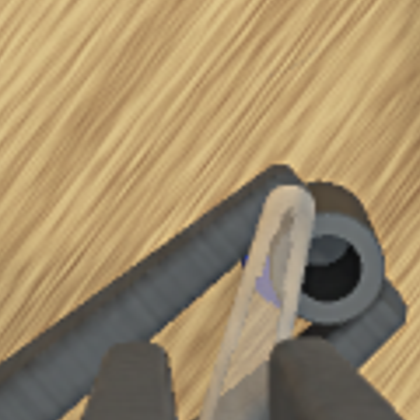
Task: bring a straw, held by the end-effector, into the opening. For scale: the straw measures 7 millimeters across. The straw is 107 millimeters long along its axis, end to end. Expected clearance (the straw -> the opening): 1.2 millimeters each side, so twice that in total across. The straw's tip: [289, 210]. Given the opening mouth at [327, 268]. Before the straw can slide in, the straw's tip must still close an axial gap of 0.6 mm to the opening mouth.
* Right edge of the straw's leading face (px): [315, 210]
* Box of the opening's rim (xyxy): [293, 234, 361, 302]
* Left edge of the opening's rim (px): [292, 268]
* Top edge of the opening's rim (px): [328, 234]
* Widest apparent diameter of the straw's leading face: 52 px
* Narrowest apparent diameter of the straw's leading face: 49 px
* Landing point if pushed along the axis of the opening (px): [289, 209]

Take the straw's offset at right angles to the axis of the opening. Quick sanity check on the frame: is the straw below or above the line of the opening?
Above

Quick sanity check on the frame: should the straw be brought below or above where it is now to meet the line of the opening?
Below

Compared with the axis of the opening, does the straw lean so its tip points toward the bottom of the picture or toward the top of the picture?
Up

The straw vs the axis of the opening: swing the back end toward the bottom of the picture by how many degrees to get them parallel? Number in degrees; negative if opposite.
-6

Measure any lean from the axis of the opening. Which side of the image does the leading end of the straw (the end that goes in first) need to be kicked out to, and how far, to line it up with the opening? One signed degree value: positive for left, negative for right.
4°

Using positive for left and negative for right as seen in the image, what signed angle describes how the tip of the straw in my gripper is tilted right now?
-4°
